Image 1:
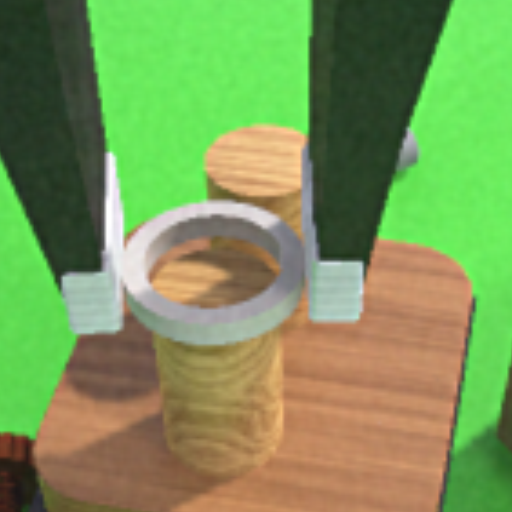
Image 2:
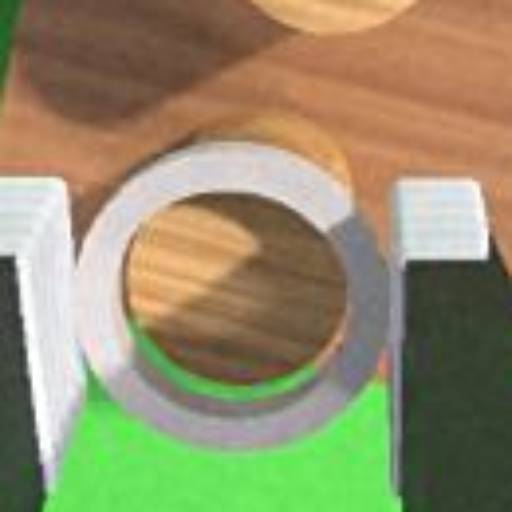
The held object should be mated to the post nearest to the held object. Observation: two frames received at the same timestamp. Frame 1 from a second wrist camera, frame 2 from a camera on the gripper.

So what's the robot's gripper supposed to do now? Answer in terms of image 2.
It's lined up and straight, so slide it straight on.
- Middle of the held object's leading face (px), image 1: (214, 281)
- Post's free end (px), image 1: (215, 292)
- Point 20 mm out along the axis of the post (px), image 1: (208, 181)
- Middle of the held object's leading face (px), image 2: (234, 291)
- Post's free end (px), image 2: (237, 283)
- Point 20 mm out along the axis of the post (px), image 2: (211, 371)
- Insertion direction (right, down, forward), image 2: [0.02, -0.16, 0.99]
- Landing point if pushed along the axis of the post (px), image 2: (237, 283)
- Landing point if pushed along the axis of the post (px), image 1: (215, 292)
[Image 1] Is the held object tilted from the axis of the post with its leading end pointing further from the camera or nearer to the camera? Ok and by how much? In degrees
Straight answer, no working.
0°
